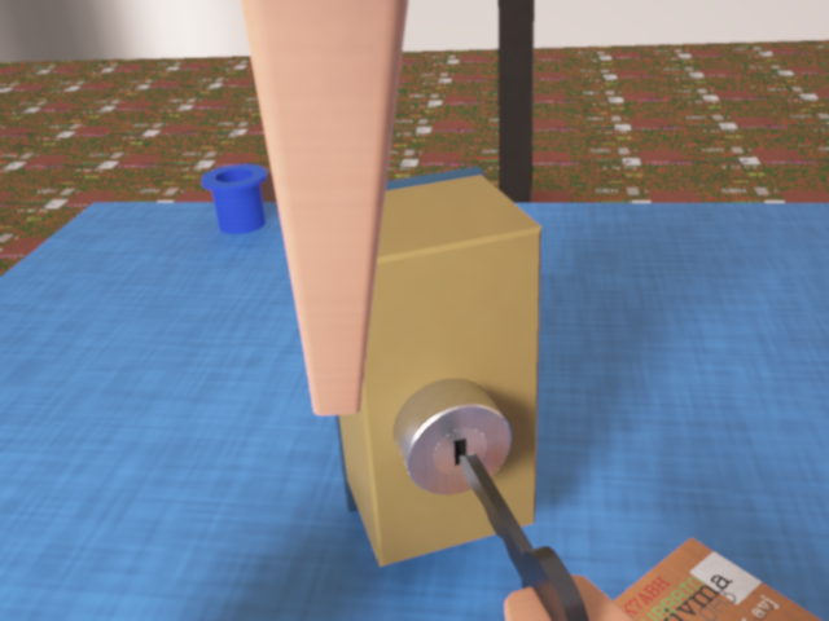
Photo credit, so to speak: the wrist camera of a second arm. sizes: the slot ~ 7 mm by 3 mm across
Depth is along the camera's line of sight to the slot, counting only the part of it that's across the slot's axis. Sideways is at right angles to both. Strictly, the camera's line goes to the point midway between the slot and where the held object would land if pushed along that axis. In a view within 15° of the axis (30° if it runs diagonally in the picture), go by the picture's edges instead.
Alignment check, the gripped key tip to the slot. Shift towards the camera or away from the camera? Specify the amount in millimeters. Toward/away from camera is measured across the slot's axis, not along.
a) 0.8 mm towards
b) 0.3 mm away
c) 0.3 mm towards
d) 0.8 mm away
d

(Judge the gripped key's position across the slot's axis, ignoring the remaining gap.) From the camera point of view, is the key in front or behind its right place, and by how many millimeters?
In front, 0.8 mm

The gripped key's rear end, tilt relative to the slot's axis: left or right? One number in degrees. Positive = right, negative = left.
0

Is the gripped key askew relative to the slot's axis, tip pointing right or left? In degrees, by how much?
0 deg

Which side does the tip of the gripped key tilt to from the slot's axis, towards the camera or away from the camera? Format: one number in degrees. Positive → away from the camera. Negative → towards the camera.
0
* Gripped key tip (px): [465, 458]
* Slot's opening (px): [460, 451]
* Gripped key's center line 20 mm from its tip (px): [502, 520]
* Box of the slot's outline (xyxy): [453, 437, 467, 465]
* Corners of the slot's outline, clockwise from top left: [453, 441], [466, 437], [467, 462], [454, 465]
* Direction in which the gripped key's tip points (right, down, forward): [-0.30, -0.46, 0.84]
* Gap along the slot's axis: 3.4 mm
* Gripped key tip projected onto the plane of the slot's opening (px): [460, 448]
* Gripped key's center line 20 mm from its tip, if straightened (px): [502, 520]
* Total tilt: 0 deg
